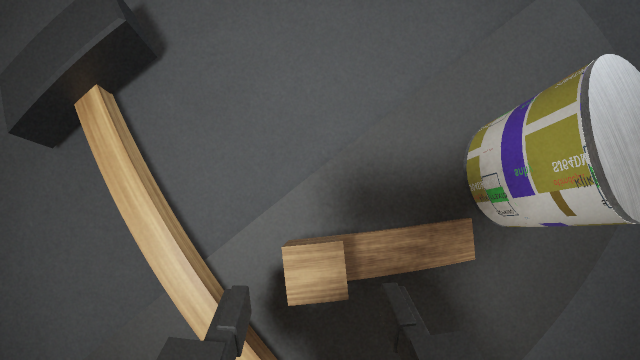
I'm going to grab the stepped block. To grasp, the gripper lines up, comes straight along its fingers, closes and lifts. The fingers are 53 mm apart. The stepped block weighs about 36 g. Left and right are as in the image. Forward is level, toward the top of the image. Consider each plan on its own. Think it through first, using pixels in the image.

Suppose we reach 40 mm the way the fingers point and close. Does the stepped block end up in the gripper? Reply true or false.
Open fingertips: (262, 257) and (363, 255)
Their height above the table: 21 mm
Way in: clear.
The fingers overlap it by 36 mm from their tips.
Width at the pads: 27 mm
Once gripped, the pads press on it head-on.
Weight: about 36 g
Center of mass: (356, 258)
The pads can hold that.
Answer: true

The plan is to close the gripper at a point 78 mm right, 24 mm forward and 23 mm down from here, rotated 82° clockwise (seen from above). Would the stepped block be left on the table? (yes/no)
Open fingertips: (457, 183) and (470, 282)
Their height above the table: 36 mm
Way in: clear.
Between the pads: nothing. They close 24 mm short of it.
Answer: yes

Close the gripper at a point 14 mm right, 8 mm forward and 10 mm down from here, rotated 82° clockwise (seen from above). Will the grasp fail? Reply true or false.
Open fingertips: (338, 216) and (355, 331)
Their height above the table: 48 mm
Way in: clear.
The fingers overlap it by 7 mm from their tips.
Width at the pads: 25 mm
Once gripped, the pads press on it head-on.
Weight: about 36 g
Center of mass: (356, 258)
The pads can hold that.
Answer: false

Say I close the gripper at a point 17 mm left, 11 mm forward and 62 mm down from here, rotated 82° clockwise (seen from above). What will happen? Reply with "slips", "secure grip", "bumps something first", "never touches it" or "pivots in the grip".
Open fingertips: (278, 213) and (291, 300)
Their height above the table: -4 mm
Way in: a finger hits the table at (279, 312).
Answer: bumps something first

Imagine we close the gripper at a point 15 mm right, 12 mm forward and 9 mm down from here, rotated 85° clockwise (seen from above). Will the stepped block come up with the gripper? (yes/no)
Open fingertips: (344, 207) and (355, 325)
Their height above the table: 49 mm
Way in: clear.
The fingers overlap it by 6 mm from their tips.
Width at the pads: 25 mm
Once gripped, the pads press on it head-on.
Weight: about 36 g
Center of mass: (356, 258)
The pads can hold that.
Answer: yes
